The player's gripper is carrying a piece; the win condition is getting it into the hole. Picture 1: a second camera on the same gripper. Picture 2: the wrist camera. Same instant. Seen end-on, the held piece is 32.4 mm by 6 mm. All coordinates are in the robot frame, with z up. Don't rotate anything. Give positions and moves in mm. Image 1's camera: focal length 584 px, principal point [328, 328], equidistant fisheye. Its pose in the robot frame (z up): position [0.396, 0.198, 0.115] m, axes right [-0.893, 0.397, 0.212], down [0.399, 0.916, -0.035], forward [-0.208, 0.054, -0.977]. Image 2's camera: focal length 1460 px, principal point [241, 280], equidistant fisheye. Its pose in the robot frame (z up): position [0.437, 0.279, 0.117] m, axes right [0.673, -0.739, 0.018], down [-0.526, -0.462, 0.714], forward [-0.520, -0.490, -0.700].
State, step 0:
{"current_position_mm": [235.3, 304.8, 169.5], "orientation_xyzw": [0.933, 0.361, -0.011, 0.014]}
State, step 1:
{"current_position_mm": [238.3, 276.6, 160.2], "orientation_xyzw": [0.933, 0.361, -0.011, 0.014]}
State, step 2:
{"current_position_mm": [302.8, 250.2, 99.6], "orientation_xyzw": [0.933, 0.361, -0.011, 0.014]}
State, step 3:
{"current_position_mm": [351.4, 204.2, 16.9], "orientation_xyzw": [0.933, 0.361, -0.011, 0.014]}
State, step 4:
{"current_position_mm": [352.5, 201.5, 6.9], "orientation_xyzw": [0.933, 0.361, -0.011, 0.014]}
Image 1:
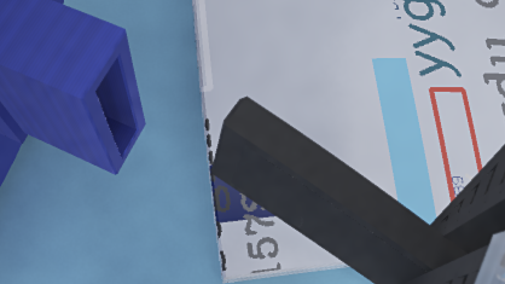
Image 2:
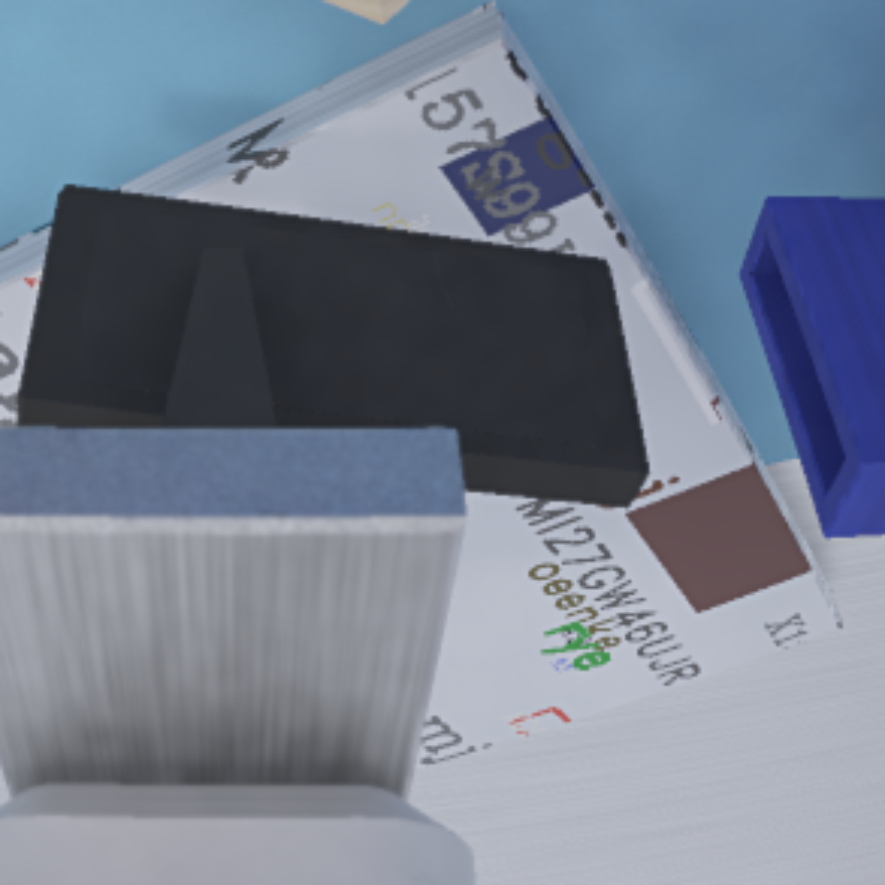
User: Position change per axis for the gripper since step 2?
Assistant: [49.7, -48.7, -92.7]

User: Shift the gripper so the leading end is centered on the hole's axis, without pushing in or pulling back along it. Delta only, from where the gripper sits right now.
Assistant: [3.4, 3.0, 1.6]
